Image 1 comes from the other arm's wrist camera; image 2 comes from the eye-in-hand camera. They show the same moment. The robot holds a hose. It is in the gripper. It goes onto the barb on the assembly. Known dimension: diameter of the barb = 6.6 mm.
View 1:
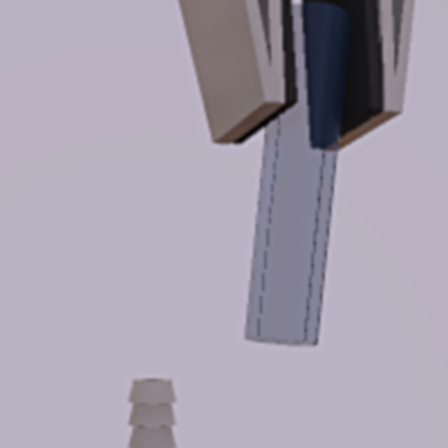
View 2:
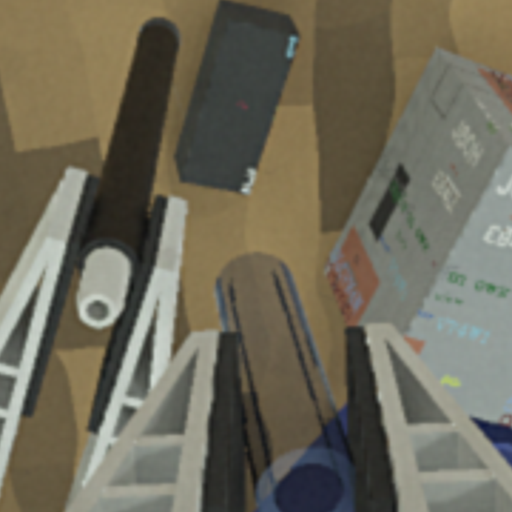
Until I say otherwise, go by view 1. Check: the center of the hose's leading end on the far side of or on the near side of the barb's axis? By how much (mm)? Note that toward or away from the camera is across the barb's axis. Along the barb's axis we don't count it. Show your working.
View 1: leading end at (280, 342), barb at (152, 379)
View 2: leading end at (254, 288), barb at (97, 310)
Let g be the gap along the axis, d the offset away from view 1's camera, and s the offset to the right in view 1
s ≈ 17.8 mm
In view 1 it looks 5.3 mm out along the axis: 1.0 g + 0.07 d - 0.01 s = 5.3
In view 2 it looks -7.3 mm out along the axis: 0.51 g - 0.85 d + 0.11 s = -7.3
Solving: g = 4.5 mm, d = 13.6 mm
So: far side, 13.6 mm
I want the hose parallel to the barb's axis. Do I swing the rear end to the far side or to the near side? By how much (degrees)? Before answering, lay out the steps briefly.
Leading end at (280, 342)
30 mm back along its center line: (301, 135)
If it were straight, that would be at (284, 130)
The difference has a component of 3.7 px to the far side
At about 1.3 px/mm, that's 3.7 / 1.3 = 2.8 mm
Its rear end leans asin(2.8 / 30) = 5° that way, so its leading end points to the near side
So: near side, 5°
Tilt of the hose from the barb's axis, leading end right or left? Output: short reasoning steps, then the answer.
Leading end at (280, 342)
30 mm back along its center line: (301, 135)
If it were straight, that would be at (284, 130)
The difference has a component of 19.1 px right
At about 7.03 px/mm, that's 19.1 / 7.03 = 2.7 mm
Its rear end leans asin(2.7 / 30) = 5° that way, so its leading end points left
So: left
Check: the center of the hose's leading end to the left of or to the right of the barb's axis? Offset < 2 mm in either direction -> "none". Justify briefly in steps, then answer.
Leading end at (280, 342), barb at (152, 379)
Gap along the axis ≈ 4.4 mm
Pushed straight on, it lands at (280, 373)
Its miss has a component of 127.7 px right
Scale that way ≈ 7.15 px/mm
Offset = 127.7 / 7.15 = 17.9 mm
So: right
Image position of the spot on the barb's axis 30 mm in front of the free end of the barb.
(152, 149)
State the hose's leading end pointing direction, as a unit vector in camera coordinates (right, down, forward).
[-0.10, 0.99, 0.04]
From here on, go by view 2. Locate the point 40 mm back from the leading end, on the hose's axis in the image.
(298, 454)
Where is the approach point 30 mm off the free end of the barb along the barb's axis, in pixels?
(68, 440)
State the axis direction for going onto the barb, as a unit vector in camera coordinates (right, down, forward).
[-0.04, -0.47, 0.88]
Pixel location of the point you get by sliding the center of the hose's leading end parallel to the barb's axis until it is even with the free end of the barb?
(254, 272)
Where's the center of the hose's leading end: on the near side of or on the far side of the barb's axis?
near side
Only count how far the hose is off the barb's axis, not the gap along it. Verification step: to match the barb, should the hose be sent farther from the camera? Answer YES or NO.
YES
